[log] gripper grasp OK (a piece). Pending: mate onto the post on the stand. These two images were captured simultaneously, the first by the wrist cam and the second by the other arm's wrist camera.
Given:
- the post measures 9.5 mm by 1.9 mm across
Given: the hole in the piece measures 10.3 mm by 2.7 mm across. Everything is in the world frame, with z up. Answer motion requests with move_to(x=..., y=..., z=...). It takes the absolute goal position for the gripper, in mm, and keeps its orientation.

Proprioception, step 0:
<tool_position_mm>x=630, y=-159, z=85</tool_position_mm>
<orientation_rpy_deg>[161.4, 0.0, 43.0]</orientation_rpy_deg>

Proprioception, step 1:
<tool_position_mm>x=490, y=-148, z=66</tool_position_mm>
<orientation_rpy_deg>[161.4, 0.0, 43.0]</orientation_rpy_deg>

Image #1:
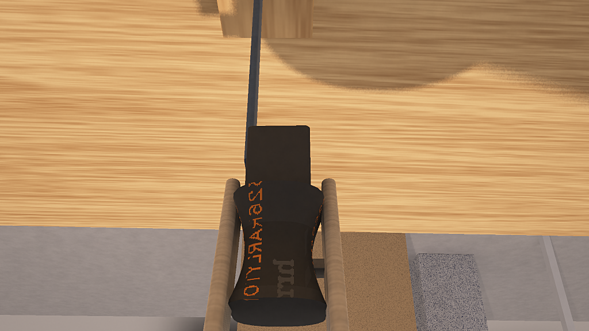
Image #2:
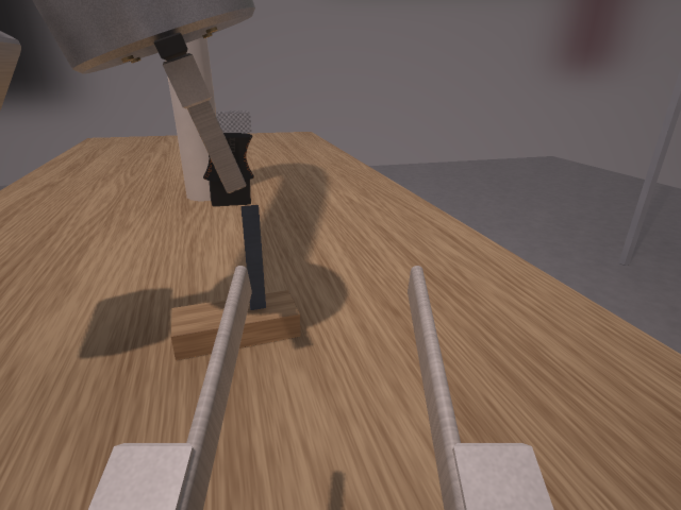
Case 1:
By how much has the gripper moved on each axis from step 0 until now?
x=-140, y=11, z=-19
